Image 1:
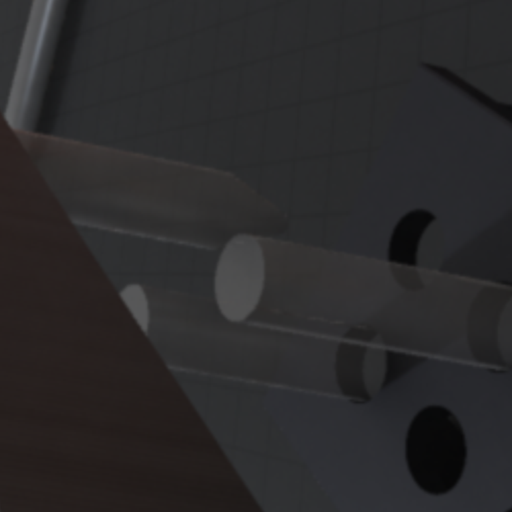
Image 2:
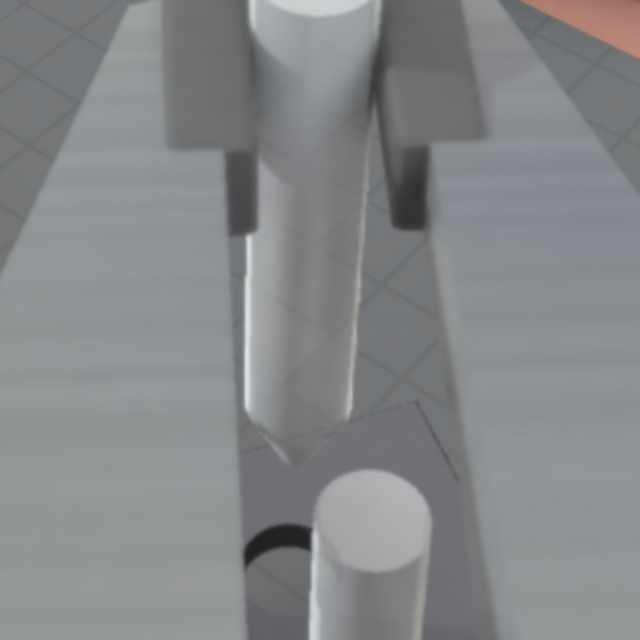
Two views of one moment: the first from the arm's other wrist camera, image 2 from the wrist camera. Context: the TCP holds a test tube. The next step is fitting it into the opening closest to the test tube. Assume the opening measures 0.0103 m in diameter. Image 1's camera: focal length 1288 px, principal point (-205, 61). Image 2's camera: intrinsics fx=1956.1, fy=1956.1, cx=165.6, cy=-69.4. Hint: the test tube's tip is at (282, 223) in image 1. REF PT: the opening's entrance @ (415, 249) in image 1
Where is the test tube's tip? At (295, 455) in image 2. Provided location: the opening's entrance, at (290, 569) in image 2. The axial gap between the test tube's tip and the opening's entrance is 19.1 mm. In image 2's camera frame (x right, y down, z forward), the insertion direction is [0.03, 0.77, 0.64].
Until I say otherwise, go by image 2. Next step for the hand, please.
It's lined up and straight, so guide it straight in.
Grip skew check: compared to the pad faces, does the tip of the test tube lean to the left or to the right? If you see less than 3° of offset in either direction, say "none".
none
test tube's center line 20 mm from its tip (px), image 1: (136, 194)
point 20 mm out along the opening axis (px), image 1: (274, 221)
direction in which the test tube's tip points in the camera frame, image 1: [0.96, 0.20, 0.21]
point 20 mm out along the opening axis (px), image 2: (293, 447)
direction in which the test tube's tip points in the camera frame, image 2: [0.02, 0.76, 0.65]
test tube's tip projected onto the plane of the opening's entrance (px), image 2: (292, 571)
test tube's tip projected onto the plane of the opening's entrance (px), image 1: (417, 250)
